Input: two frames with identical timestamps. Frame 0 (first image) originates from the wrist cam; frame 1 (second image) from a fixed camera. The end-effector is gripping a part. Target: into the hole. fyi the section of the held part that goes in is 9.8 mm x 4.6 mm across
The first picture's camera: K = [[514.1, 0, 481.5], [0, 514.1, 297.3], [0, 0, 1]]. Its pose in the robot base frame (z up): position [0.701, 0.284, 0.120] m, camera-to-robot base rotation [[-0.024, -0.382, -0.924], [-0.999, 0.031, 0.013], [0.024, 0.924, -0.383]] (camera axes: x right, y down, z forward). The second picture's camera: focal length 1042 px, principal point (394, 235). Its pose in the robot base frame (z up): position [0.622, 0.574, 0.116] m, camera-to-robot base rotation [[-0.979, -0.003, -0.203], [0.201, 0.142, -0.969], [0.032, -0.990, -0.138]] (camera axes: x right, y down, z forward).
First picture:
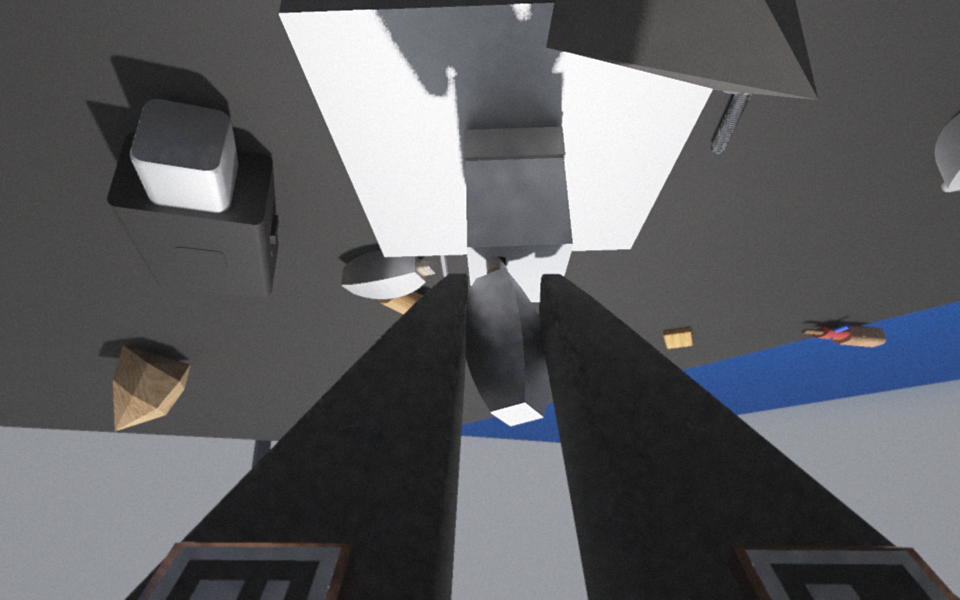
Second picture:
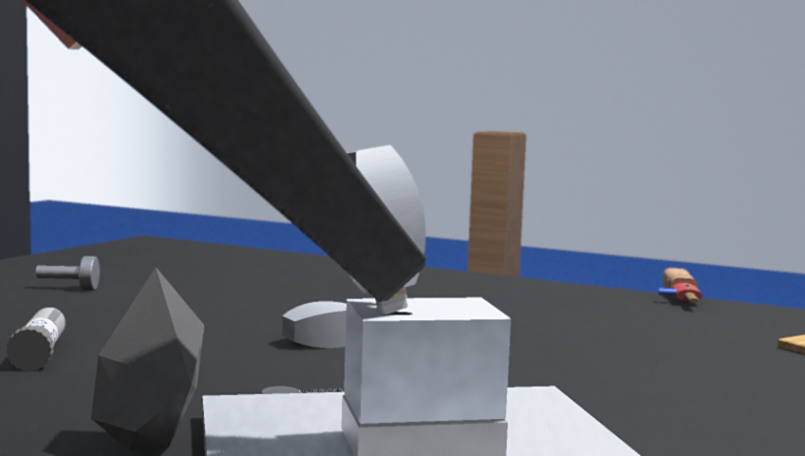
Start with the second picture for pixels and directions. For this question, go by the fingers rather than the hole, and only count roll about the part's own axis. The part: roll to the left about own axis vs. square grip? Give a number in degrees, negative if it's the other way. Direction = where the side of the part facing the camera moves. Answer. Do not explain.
-27
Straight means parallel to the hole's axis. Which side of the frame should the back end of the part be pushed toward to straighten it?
Right
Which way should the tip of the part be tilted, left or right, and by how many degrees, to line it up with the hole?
Left, 12 degrees
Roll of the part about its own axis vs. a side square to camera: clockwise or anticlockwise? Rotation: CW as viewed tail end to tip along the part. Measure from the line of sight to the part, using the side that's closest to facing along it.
anticlockwise
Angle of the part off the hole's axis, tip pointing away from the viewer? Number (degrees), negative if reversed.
-2
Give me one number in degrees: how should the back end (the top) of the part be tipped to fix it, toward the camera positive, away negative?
+2°
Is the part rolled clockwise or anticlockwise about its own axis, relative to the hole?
anticlockwise
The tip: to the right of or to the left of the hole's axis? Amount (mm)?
1 mm left
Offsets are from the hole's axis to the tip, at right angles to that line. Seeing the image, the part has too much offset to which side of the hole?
The left
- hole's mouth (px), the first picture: (497, 263)
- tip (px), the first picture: (496, 265)
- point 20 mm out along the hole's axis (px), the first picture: (500, 325)
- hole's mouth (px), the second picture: (395, 313)
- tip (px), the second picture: (393, 310)
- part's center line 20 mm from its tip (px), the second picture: (381, 243)
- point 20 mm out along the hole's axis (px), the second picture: (397, 246)
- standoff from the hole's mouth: 1 mm
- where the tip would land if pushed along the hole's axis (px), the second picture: (393, 313)
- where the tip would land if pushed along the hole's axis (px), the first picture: (496, 262)
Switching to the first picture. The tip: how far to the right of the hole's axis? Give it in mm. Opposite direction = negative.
0
